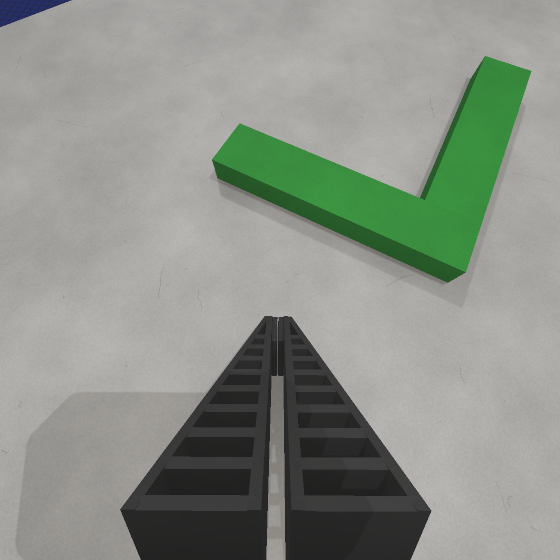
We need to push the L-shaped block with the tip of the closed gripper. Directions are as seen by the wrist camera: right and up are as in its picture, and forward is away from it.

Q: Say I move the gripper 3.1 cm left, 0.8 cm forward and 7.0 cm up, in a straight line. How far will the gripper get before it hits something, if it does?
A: All the way

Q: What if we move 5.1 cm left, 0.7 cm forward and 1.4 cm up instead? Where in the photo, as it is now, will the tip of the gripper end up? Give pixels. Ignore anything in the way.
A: (158, 297)
